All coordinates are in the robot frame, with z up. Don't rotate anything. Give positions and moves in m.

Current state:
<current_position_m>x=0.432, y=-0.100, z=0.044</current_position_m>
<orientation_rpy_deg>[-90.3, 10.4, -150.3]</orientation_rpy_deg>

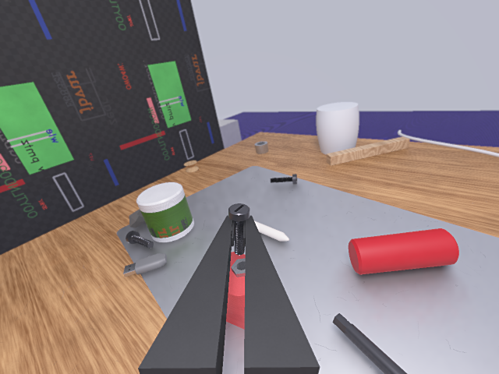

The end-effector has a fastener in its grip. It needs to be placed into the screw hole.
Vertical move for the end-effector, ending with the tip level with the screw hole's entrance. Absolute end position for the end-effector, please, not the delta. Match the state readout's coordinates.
x=0.432, y=-0.100, z=0.040

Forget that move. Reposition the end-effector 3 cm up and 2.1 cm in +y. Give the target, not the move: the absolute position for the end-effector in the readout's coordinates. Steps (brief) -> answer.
Now at x=0.432, y=-0.100, z=0.044
Move by x=0.000, y=0.021, z=0.030
x: 0.432 + 0.000 = 0.432
y: -0.100 + 0.021 = -0.079
z: 0.044 + 0.030 = 0.074
Answer: x=0.432, y=-0.079, z=0.074
